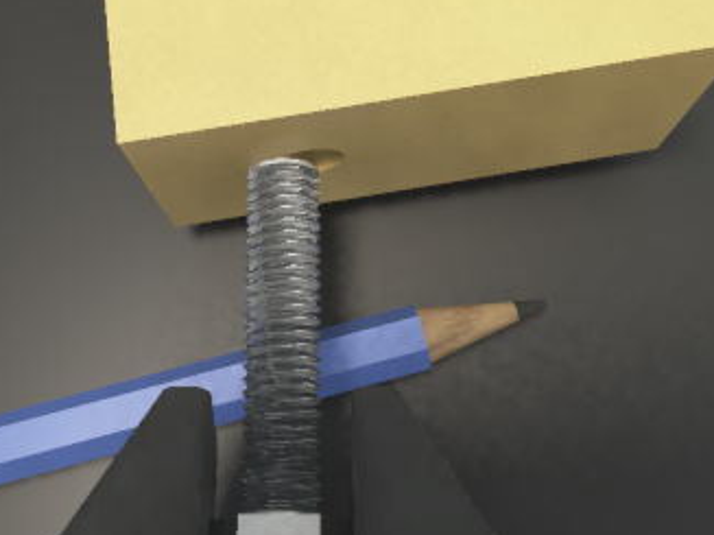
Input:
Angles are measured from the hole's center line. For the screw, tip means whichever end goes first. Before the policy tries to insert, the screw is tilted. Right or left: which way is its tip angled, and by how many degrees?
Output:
Right, 8 degrees
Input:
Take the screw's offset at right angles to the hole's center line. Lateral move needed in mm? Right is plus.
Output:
2.6 mm
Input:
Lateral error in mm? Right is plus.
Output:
-2.6 mm
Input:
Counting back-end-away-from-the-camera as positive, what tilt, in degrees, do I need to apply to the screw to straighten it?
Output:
5 degrees
